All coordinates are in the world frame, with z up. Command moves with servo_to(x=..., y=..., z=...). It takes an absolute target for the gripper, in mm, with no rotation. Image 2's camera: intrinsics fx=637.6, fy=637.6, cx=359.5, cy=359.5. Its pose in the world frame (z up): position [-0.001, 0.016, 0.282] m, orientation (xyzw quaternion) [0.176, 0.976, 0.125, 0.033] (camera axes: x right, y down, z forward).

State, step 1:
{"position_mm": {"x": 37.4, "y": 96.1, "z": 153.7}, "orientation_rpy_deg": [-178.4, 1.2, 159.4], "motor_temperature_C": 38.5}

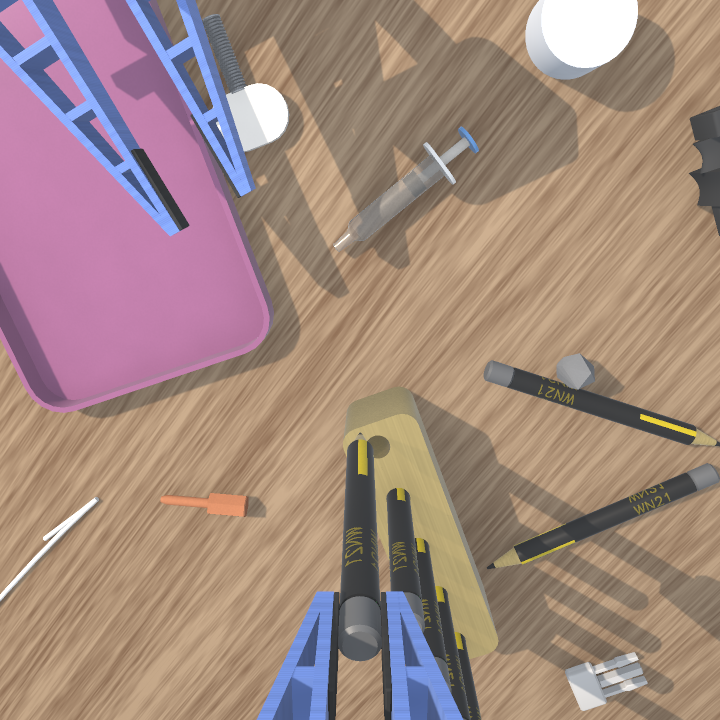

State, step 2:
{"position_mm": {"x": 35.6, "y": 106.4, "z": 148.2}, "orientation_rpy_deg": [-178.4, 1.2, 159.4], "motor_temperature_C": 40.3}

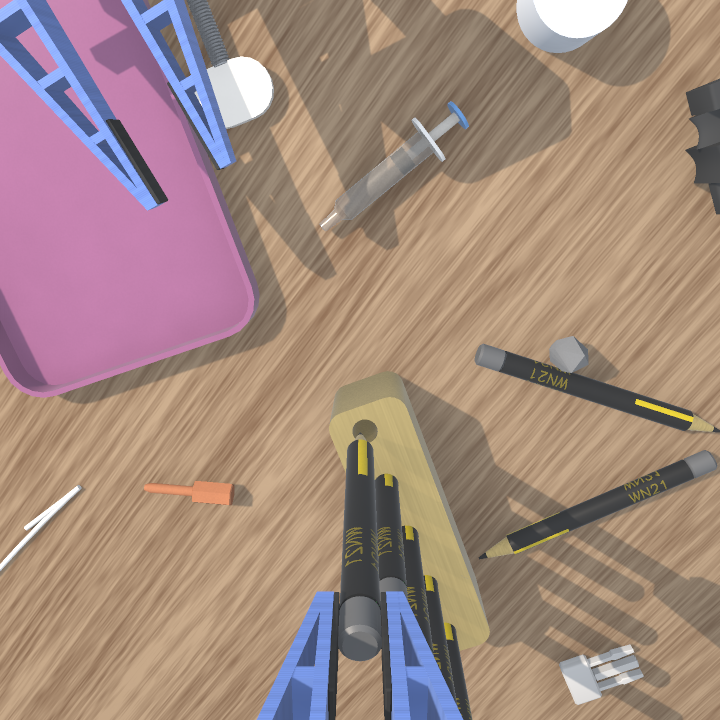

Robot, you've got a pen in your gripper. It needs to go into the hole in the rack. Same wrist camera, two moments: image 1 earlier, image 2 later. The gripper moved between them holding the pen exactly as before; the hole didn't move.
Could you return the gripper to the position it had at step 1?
servo_to(x=37.4, y=96.1, z=153.7)
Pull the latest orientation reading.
[-178.4, 1.2, 159.4]
